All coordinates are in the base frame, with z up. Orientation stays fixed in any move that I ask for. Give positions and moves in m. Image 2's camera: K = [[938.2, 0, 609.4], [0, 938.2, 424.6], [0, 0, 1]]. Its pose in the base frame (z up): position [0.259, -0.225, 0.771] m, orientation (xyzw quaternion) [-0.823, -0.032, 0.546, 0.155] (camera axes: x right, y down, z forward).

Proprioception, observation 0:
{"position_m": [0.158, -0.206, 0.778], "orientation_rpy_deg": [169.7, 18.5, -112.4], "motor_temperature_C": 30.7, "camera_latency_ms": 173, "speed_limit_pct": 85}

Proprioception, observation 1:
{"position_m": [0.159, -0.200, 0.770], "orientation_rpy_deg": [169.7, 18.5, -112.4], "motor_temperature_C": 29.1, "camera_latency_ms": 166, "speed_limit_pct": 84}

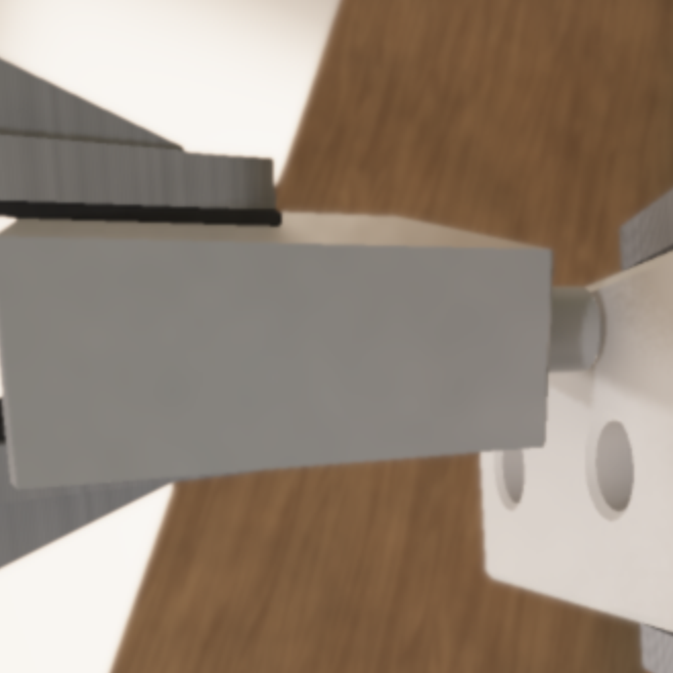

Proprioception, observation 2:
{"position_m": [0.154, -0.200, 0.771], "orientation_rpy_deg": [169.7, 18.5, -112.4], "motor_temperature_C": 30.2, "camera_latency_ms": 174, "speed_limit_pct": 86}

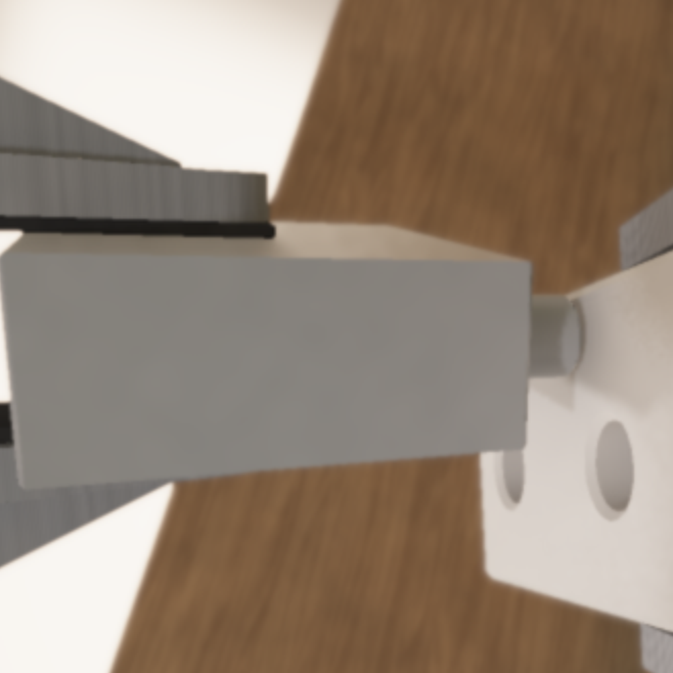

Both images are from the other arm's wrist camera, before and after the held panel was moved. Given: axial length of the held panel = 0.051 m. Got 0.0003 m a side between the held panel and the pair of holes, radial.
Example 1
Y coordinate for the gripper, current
-0.200
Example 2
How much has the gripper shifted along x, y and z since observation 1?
[-0.005, 0.000, 0.001]
